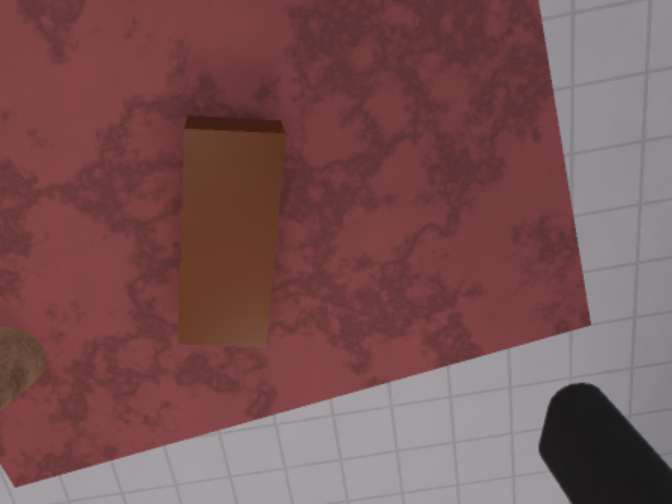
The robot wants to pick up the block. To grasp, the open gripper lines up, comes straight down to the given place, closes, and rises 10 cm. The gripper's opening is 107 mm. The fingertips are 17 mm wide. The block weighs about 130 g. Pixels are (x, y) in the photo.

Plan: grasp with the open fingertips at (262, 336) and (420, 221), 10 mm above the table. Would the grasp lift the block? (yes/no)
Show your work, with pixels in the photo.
Way in: a finger hits the block at (251, 346).
Answer: no
